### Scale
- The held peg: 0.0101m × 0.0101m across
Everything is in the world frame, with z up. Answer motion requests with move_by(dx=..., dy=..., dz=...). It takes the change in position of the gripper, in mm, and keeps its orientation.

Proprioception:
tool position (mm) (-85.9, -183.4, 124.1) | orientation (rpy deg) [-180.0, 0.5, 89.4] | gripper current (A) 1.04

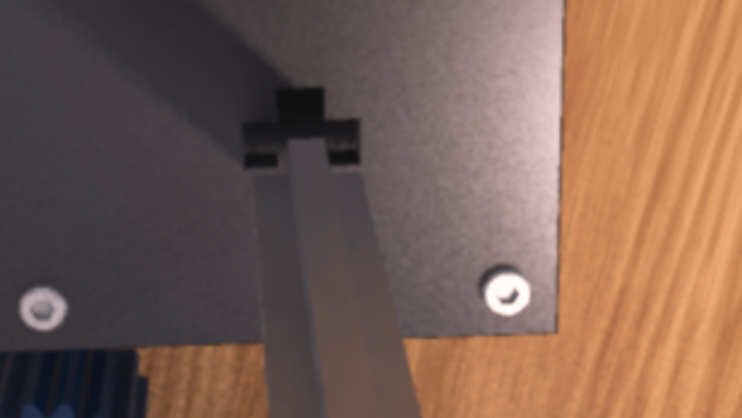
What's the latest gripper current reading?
1.04 A
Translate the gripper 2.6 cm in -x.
move_by(dx=-26.0, dy=0.0, dz=0.0)
